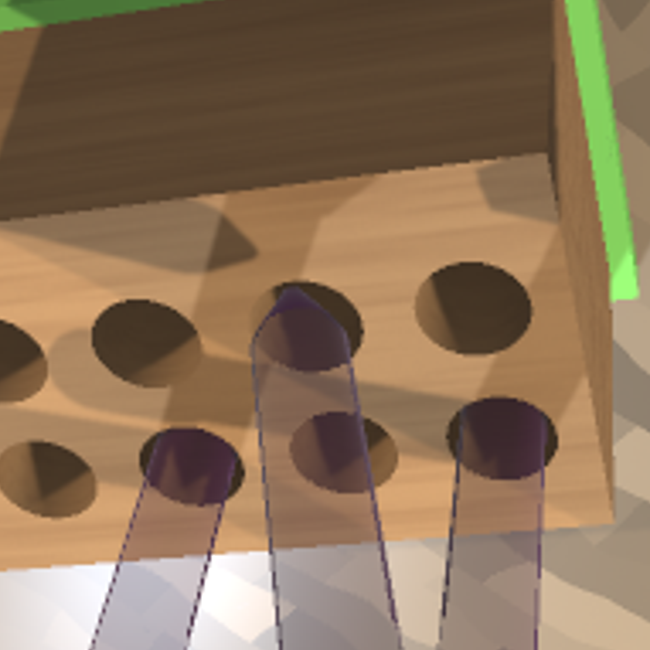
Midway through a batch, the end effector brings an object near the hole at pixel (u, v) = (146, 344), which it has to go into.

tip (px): (292, 296)
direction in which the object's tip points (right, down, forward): [-0.12, -0.56, 0.82]
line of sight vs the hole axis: 41°
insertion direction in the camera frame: [0.11, -0.58, 0.80]
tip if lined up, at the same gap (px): (134, 380)
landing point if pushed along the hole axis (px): (301, 261)
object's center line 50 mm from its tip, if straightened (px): (217, 599)
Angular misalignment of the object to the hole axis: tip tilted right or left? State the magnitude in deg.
left, 12°
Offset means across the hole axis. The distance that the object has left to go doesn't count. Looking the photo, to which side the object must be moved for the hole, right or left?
Left
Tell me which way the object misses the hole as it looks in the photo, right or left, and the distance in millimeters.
Right, 16.0 millimeters
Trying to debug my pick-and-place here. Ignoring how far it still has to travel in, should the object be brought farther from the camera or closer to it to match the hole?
Farther
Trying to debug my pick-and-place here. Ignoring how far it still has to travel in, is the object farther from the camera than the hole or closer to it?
Closer
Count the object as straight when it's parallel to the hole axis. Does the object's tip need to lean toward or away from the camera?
It needs to lean toward the camera.
